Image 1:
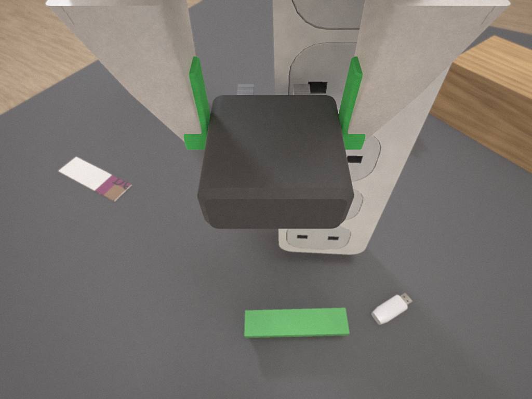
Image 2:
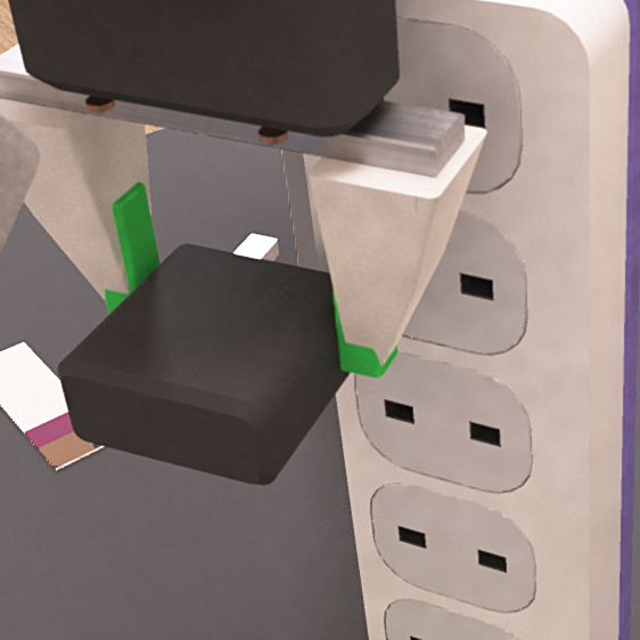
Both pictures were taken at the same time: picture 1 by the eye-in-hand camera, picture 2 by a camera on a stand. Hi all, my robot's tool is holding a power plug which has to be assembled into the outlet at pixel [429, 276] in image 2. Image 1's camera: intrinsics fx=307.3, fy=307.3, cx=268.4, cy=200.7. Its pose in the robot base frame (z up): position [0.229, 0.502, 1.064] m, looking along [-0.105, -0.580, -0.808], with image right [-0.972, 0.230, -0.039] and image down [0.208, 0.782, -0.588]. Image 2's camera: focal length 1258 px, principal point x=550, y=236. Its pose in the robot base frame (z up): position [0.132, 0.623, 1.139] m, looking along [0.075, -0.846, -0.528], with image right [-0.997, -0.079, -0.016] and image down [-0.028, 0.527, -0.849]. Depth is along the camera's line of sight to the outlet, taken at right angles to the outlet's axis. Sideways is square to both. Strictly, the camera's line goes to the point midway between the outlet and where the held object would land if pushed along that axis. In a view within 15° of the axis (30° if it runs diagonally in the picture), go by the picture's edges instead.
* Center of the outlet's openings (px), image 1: x=345, y=87
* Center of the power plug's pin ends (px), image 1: x=273, y=87
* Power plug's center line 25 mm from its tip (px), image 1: x=274, y=130
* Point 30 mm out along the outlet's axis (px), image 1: x=351, y=140
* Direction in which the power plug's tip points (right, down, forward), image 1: [0.00, -0.82, 0.57]
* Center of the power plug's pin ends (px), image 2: x=311, y=252
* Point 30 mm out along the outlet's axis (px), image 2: x=360, y=356
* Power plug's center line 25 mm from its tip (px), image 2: x=255, y=317
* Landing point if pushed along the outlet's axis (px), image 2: x=314, y=249
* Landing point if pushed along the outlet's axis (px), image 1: x=273, y=86

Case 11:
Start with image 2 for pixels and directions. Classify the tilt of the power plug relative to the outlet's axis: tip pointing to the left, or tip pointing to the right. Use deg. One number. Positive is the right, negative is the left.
-4

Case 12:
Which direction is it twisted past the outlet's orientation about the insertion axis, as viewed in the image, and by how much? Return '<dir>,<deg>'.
clockwise,2

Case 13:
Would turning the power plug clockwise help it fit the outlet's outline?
No.

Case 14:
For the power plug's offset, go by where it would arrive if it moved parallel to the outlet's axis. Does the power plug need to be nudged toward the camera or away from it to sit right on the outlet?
Toward it

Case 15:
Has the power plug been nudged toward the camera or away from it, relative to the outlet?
Away from it

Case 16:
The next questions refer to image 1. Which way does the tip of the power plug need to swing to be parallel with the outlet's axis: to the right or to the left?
Right

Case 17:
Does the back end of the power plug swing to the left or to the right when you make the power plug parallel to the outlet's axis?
Left

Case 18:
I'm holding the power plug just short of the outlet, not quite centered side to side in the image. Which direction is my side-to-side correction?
Rightward.
